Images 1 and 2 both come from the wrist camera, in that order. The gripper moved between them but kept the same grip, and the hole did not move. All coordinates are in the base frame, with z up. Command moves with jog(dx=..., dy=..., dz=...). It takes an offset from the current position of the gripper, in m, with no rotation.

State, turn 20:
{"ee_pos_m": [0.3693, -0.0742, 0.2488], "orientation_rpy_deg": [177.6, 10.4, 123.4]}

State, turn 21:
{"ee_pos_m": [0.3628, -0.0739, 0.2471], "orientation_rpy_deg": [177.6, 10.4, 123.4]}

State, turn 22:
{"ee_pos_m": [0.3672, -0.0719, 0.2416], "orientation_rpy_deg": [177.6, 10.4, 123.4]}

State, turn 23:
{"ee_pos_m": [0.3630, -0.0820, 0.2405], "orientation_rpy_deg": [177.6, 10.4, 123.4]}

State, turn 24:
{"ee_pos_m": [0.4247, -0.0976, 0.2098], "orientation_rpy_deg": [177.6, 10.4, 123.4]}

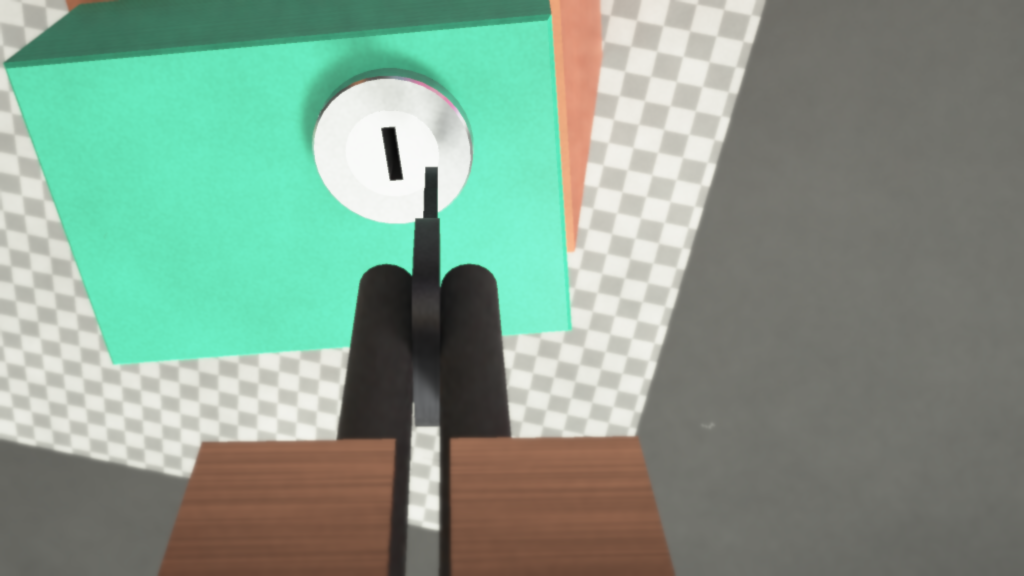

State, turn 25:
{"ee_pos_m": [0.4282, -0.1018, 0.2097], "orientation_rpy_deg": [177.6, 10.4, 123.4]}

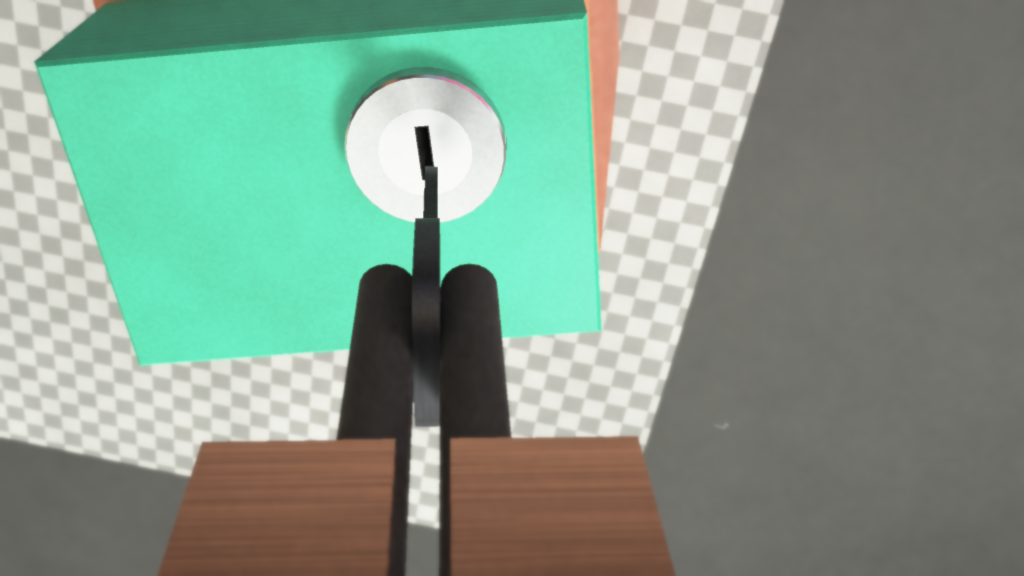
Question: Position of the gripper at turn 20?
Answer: [0.3693, -0.0742, 0.2488]
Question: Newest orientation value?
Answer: [177.6, 10.4, 123.4]
